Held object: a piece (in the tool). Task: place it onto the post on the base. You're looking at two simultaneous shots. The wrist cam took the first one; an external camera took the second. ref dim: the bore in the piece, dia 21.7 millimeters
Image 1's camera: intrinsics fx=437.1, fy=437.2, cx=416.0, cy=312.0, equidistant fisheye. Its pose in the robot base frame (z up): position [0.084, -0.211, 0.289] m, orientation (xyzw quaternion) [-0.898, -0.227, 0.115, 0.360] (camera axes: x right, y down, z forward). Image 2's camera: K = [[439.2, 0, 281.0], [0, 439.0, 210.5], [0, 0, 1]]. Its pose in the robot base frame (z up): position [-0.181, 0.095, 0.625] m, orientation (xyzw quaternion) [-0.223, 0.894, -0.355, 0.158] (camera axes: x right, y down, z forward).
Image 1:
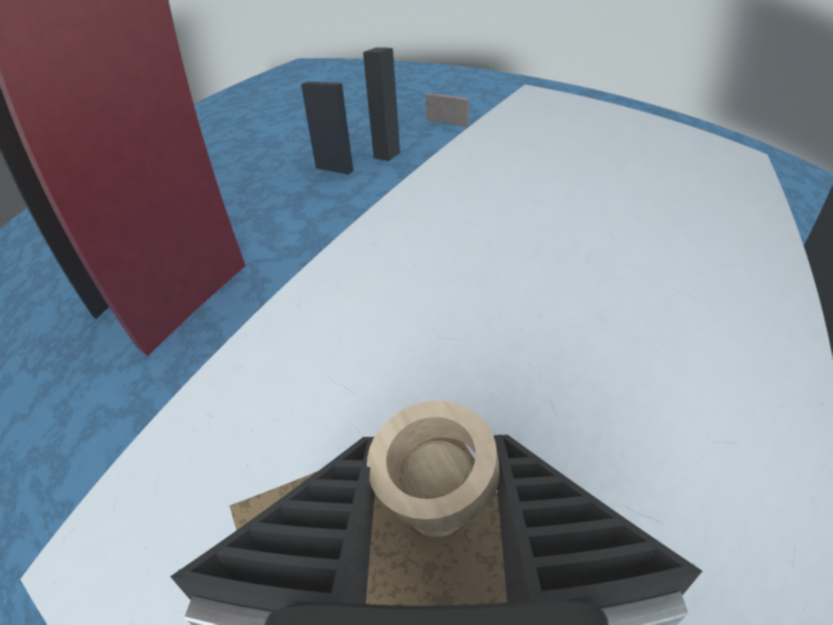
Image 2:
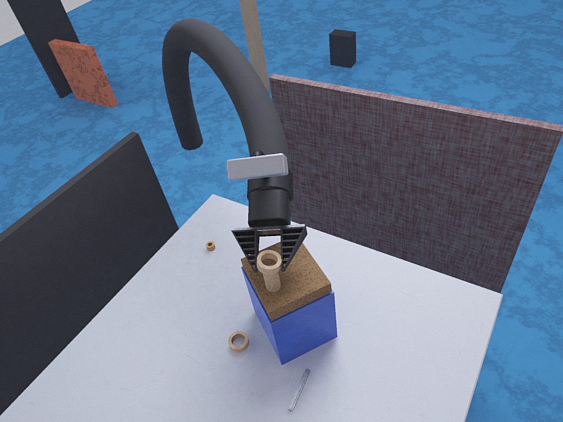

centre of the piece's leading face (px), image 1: (439, 474)
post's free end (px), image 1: (436, 469)
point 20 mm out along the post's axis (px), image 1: (436, 435)
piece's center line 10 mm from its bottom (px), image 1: (431, 458)
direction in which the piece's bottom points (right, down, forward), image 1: [0.23, 0.68, 0.70]
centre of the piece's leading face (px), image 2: (268, 265)
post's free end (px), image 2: (269, 269)
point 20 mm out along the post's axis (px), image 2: (267, 260)
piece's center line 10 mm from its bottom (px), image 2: (269, 260)
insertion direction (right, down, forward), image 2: [0.12, 0.70, 0.70]
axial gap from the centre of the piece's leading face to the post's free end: 5 mm
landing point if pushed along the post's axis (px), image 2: (269, 267)
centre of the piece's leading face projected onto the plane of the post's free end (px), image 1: (439, 481)

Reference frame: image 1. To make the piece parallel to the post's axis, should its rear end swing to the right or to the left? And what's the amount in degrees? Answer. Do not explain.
right, 10.7°

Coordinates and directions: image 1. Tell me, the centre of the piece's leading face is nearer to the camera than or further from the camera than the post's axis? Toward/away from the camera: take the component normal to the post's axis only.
nearer

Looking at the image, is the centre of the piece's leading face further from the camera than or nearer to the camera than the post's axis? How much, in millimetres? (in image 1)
nearer, 4 mm

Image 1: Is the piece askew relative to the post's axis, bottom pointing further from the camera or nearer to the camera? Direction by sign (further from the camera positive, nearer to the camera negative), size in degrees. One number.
0.6

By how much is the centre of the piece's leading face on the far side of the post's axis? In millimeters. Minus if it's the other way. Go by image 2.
4

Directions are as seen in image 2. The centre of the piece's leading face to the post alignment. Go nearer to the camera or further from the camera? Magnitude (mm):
nearer, 4 mm

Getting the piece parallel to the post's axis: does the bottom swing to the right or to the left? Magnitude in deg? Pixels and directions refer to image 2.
right, 10.5°

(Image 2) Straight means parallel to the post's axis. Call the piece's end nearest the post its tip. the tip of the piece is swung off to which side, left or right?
left
